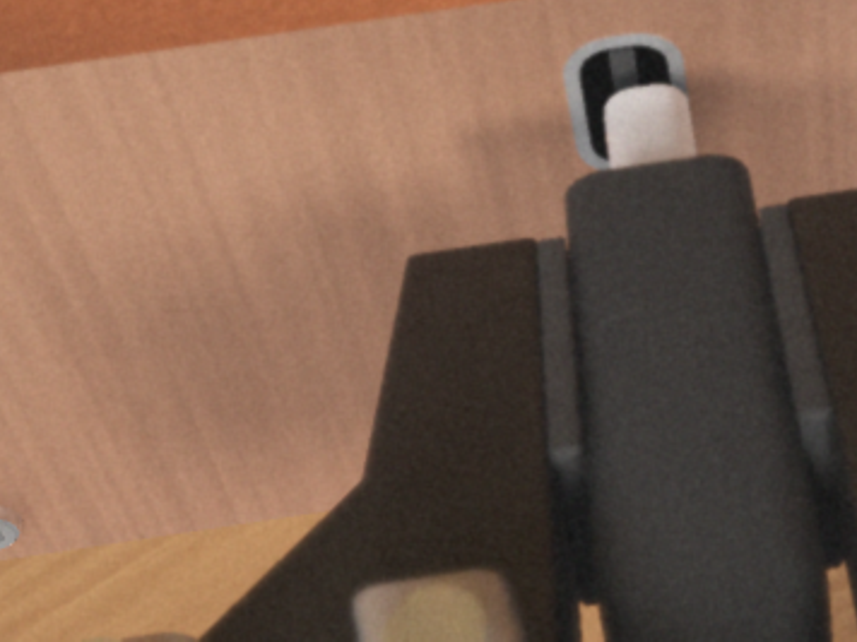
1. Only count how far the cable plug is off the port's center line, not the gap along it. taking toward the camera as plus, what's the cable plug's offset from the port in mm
-2.1 mm

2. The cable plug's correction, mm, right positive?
-1.1 mm
